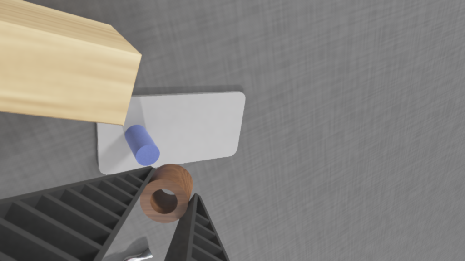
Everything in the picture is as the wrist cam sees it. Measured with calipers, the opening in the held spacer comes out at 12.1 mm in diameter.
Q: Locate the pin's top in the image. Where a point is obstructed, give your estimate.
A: (148,155)

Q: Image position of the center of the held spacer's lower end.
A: (171,183)

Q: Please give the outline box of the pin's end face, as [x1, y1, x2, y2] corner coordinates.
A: [135, 144, 159, 165]

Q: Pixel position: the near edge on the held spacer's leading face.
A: (164,164)

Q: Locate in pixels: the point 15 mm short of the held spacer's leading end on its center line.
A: (165,197)

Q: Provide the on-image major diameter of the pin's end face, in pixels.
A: 25 px

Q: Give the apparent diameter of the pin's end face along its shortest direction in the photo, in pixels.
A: 20 px

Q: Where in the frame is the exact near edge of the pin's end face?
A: (142,146)

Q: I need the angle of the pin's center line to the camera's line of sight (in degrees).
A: 34.3°

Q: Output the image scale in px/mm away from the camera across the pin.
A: 1.7

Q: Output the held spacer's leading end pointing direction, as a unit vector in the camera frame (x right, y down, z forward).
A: [0.00, -0.25, 0.97]

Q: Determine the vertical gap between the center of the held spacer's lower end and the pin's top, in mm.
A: 7 mm

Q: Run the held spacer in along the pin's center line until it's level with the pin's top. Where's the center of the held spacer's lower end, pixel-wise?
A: (167,176)

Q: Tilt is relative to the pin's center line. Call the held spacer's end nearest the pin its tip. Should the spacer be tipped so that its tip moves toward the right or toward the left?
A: Its tip should move toward the left.

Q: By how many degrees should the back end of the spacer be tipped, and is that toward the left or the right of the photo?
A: 21.1°, toward the right.

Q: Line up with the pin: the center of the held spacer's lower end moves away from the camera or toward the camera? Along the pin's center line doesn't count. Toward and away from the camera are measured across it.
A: toward

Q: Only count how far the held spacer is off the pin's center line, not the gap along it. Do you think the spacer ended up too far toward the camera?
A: No

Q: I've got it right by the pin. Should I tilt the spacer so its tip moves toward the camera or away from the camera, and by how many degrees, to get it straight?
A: Tip toward the camera, 24.4°

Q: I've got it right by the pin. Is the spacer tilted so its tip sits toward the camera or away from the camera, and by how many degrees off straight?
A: Tip away from the camera, 24.4°
